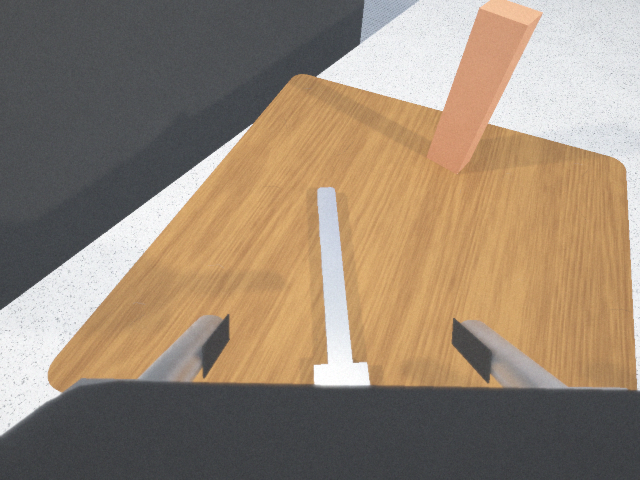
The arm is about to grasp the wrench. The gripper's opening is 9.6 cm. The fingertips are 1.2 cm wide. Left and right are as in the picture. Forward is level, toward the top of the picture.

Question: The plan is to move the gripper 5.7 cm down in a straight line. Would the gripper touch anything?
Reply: No
